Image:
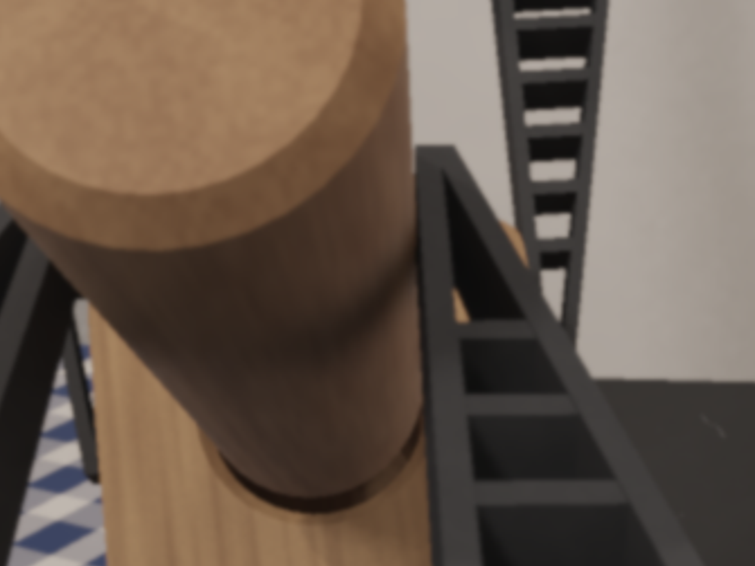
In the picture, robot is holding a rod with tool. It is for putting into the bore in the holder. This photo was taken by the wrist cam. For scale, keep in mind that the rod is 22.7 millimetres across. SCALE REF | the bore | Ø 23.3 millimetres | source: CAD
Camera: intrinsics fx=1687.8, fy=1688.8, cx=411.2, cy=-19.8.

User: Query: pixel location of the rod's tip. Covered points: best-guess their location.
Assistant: [313, 385]

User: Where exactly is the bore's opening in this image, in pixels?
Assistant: [316, 400]

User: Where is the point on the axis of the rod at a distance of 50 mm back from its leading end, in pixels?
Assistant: [269, 275]

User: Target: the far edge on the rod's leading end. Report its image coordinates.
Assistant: [300, 297]

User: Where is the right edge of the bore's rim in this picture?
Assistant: [423, 383]

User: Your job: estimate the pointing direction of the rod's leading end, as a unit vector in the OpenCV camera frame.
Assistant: [0.01, 0.39, 0.92]

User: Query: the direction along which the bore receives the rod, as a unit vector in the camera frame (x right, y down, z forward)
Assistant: [-0.01, 0.49, 0.87]

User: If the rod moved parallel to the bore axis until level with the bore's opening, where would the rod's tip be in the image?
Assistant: [315, 402]

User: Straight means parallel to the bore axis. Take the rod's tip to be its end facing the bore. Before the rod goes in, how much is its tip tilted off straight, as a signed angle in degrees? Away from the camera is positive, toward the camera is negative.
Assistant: +6.1°

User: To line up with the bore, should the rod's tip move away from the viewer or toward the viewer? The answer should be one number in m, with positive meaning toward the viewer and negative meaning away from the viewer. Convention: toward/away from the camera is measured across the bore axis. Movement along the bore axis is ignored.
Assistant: -0.0002

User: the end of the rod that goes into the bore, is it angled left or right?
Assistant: right

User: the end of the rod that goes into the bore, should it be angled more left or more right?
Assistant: left
